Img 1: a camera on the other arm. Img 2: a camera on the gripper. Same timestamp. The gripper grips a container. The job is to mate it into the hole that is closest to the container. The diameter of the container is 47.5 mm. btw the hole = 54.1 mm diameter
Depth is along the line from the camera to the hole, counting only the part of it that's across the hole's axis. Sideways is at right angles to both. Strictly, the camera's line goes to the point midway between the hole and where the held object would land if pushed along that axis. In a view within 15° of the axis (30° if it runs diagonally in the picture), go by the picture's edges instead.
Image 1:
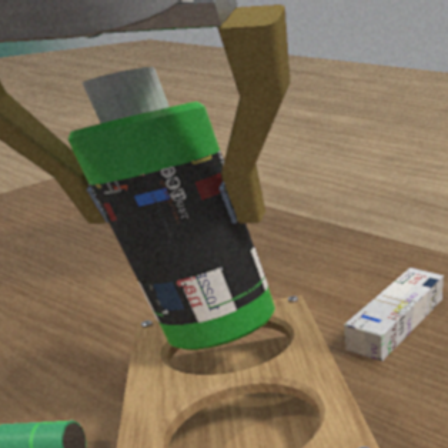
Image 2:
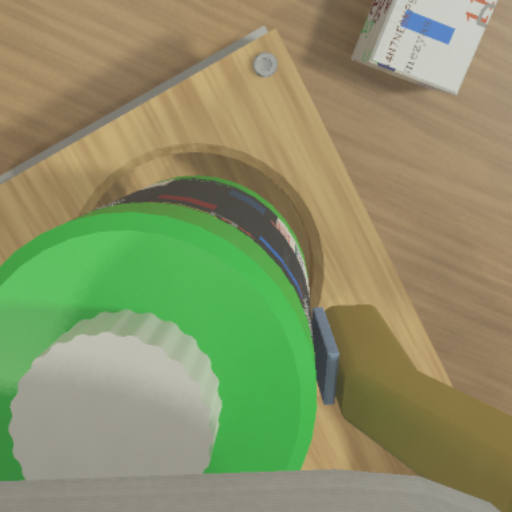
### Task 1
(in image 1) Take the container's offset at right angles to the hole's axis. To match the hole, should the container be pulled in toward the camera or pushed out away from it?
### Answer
Pushed out

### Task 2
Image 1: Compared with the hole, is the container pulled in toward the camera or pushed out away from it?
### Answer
Pulled in

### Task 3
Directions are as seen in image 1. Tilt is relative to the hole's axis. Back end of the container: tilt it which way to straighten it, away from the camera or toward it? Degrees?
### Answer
Toward the camera, 5.0°

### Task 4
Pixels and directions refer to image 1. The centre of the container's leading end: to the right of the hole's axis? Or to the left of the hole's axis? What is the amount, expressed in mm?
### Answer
Left, 0.5 mm

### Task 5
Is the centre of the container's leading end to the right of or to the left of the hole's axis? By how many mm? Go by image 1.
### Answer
Left, 0.5 mm
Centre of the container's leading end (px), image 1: (223, 326)
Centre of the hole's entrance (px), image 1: (228, 341)
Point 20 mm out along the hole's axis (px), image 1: (217, 298)
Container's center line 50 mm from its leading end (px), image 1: (173, 206)
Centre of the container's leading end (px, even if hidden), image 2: (196, 286)
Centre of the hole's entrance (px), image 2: (194, 275)
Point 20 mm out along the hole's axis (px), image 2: (199, 293)
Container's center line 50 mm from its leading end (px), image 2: (162, 342)
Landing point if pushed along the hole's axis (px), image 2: (194, 279)
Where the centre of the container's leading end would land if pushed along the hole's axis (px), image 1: (228, 342)

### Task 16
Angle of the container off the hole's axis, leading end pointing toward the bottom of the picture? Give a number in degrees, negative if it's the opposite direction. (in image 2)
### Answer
+0.4

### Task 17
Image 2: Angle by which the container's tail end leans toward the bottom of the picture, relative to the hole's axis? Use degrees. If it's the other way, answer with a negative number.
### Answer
-0.4
